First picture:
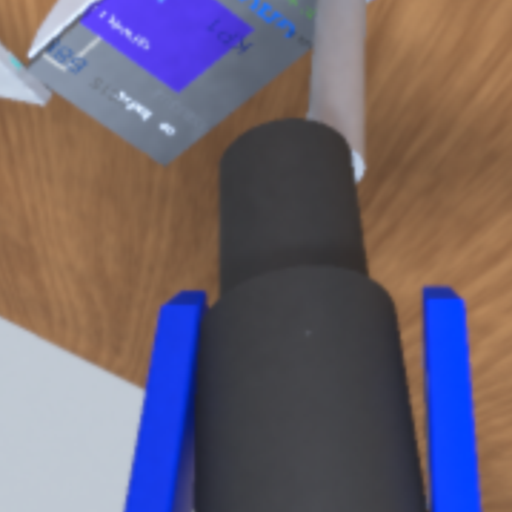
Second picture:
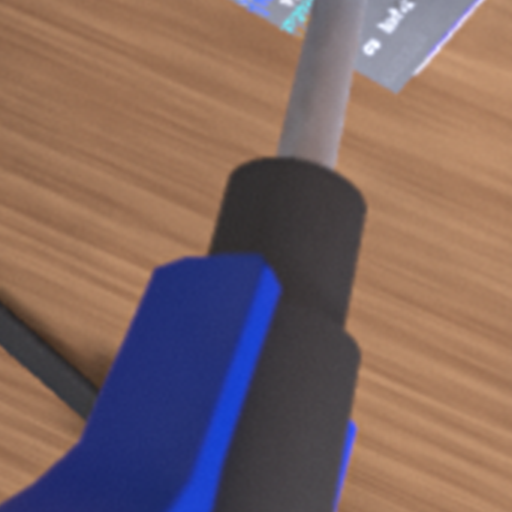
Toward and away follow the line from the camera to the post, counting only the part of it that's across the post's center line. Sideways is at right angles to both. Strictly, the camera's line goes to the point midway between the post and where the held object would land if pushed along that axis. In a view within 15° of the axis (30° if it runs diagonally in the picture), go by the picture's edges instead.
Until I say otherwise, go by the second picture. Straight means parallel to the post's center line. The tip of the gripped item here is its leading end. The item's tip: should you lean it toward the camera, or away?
away

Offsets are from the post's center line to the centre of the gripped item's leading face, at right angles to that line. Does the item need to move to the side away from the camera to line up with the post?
Yes
